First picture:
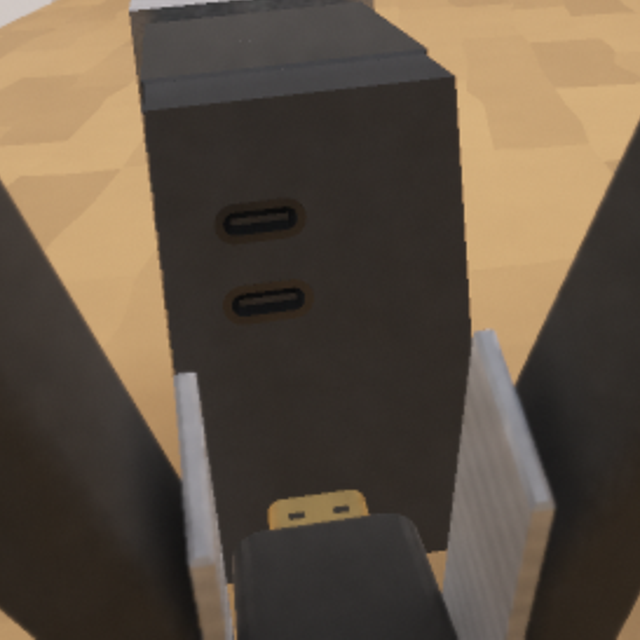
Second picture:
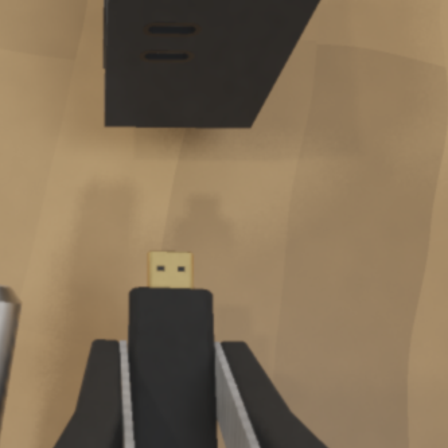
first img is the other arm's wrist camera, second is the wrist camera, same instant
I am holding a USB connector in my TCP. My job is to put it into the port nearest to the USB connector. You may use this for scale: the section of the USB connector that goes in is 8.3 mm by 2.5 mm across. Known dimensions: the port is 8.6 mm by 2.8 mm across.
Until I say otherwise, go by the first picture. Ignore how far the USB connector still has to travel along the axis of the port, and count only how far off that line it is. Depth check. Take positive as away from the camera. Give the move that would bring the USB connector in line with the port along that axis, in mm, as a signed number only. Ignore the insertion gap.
-3.4

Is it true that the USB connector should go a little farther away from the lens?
No

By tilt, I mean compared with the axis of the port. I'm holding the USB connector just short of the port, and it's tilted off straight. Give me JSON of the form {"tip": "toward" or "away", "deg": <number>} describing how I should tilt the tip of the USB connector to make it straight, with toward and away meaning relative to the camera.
{"tip": "toward", "deg": 4}

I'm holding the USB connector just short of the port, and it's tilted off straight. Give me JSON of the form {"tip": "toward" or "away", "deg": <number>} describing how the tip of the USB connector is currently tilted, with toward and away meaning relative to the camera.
{"tip": "away", "deg": 4}
